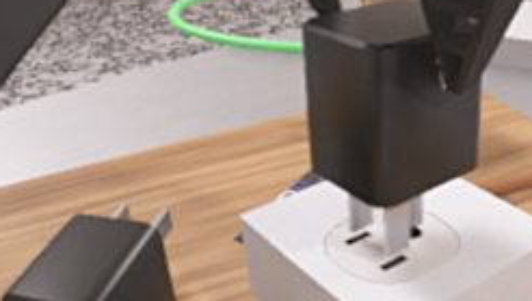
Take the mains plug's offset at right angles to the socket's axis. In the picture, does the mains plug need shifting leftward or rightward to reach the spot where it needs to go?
It needs shifting leftward.
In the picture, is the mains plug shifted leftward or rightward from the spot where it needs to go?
It's shifted rightward.
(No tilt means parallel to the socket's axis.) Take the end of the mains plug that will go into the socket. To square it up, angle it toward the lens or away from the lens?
Away from the lens
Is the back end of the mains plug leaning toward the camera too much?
No
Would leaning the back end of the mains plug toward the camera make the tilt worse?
No
